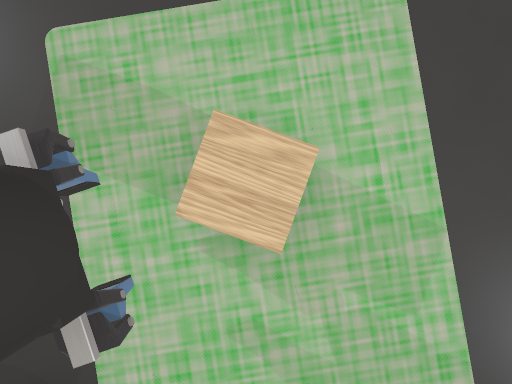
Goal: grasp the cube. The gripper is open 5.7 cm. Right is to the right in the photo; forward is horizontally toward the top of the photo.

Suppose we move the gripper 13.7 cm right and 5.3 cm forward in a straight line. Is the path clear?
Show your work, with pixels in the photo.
Path of the gripper's tip: (99, 235) to (326, 147)
Height above the table: 4.8 cm to 4.8 cm
After 6.8 cm, a finger hits the cube at (234, 236).
Answer: No
